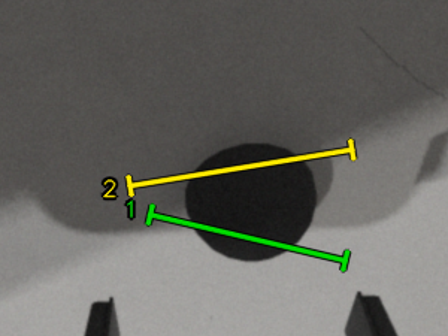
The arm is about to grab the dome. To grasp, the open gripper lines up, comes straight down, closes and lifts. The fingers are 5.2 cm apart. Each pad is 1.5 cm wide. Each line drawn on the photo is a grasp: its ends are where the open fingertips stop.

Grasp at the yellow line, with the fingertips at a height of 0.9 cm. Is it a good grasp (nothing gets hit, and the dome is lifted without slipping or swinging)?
No.
